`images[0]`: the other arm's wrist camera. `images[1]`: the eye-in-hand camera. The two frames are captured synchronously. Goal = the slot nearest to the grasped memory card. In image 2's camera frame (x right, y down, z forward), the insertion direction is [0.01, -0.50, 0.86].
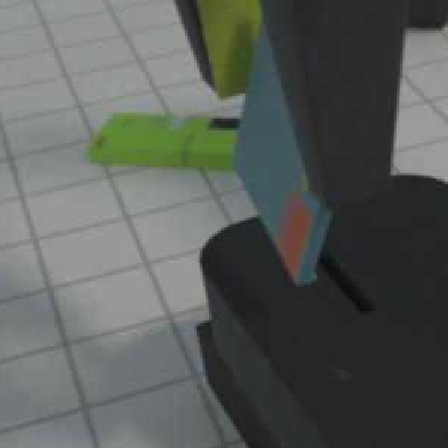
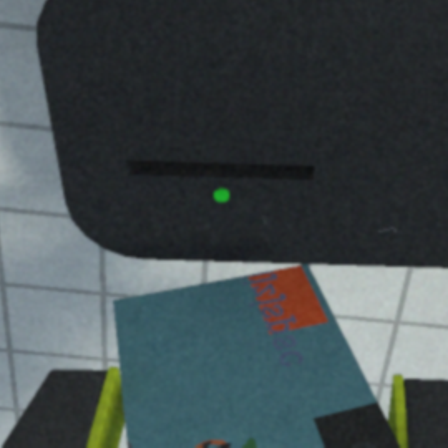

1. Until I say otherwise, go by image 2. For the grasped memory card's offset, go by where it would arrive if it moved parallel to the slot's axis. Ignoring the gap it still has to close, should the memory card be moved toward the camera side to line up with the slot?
Yes

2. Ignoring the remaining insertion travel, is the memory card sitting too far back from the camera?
Yes.

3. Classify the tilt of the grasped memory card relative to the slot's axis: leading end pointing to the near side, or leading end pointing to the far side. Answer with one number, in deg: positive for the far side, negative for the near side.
+15

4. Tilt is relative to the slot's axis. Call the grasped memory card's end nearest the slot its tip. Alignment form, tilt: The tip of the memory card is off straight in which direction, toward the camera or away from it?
The tip is off straight by 15° away from the camera.

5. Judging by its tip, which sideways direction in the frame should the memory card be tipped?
Right
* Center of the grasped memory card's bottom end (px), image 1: (269, 222)
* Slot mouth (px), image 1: (333, 270)
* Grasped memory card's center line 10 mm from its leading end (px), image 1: (282, 168)
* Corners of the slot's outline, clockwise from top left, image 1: (293, 235), (307, 230), (377, 308), (362, 314)
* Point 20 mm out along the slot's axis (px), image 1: (321, 149)
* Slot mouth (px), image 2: (220, 170)
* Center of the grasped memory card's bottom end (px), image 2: (214, 287)
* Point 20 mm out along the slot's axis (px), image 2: (196, 287)
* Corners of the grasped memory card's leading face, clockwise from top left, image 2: (112, 299), (307, 262), (307, 276), (114, 314)
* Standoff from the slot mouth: 12 mm
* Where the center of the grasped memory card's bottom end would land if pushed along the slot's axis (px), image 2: (225, 222)
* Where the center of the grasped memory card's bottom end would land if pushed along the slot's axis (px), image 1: (279, 290)

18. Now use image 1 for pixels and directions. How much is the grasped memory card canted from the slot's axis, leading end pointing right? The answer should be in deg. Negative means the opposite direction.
-17
